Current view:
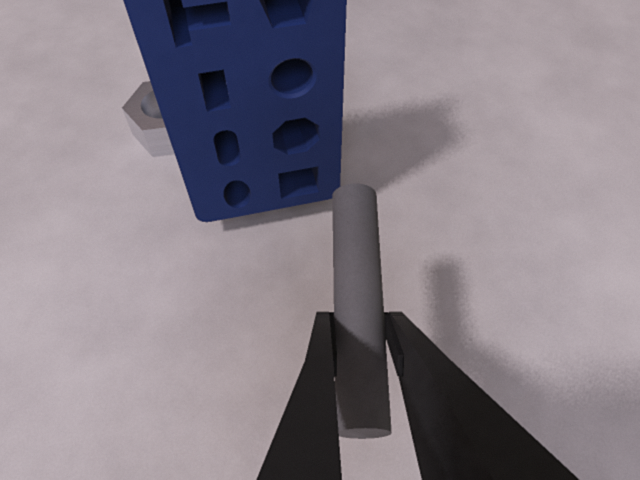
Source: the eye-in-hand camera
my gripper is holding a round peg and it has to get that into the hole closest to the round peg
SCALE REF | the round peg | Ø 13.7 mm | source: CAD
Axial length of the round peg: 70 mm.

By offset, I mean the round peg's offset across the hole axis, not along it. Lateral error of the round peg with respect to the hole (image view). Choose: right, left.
Right
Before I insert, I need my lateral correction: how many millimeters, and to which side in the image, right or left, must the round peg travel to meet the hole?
7.4 mm, left
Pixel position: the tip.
(354, 196)
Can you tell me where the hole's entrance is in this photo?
(292, 78)
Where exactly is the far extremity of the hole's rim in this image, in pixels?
(298, 94)
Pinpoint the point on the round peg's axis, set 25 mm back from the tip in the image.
(357, 269)
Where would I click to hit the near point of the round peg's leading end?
(350, 183)
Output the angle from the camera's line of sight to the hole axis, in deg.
40.3
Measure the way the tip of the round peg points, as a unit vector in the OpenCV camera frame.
[0.00, -0.87, 0.50]
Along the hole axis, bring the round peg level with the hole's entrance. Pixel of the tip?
(312, 74)
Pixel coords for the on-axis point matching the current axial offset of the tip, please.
(330, 201)
